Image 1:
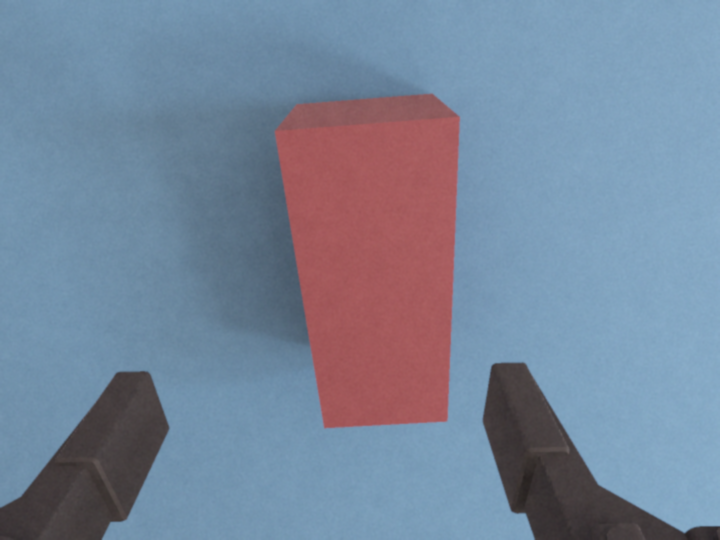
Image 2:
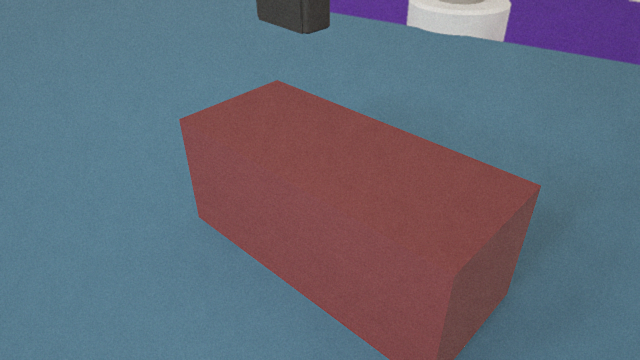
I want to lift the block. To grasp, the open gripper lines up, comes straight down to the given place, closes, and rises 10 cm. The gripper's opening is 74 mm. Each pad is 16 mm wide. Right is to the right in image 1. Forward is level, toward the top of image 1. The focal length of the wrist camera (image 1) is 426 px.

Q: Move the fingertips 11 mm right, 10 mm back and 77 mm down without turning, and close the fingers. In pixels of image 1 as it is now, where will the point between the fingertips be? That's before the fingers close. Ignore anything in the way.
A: (366, 268)

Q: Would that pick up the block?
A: Yes.

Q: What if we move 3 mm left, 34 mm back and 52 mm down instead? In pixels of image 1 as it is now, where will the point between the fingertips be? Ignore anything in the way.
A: (329, 359)

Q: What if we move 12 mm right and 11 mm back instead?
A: (373, 429)

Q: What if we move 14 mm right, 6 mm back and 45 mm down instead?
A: (376, 307)

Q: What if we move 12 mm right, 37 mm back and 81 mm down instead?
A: (367, 318)
